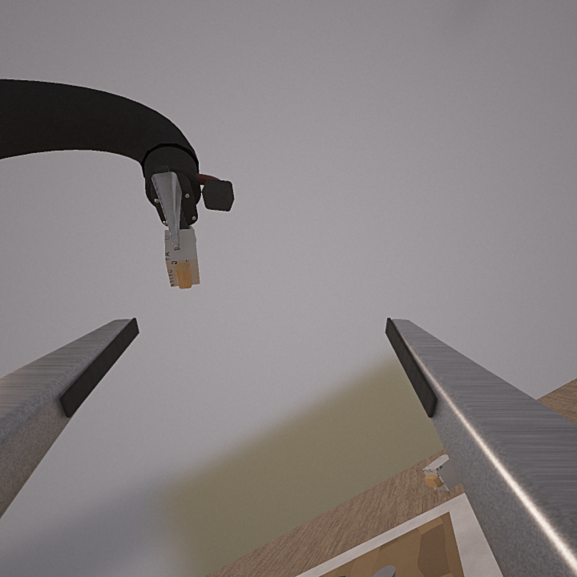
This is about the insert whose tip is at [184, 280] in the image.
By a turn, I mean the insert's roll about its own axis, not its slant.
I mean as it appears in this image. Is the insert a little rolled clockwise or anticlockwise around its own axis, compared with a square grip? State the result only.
clockwise
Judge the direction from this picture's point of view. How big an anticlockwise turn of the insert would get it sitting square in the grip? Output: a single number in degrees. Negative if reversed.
9
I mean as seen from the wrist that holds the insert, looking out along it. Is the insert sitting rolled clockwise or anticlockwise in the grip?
anticlockwise
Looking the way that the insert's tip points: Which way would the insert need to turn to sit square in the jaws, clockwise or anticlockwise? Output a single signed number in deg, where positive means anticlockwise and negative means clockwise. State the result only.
-9
